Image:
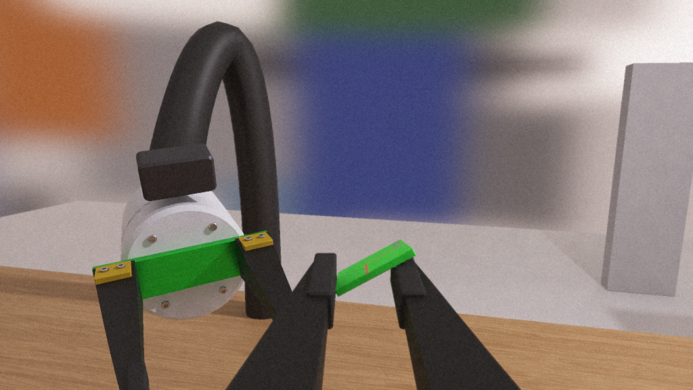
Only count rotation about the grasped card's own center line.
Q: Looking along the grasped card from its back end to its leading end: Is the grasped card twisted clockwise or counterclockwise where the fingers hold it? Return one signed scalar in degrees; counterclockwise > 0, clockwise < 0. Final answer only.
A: 28

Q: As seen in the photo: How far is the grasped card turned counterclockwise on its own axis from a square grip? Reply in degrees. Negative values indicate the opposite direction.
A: 28

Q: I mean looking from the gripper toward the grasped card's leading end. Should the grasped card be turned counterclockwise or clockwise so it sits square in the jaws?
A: clockwise

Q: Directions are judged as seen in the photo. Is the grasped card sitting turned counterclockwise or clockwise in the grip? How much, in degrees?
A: 28 degrees counterclockwise
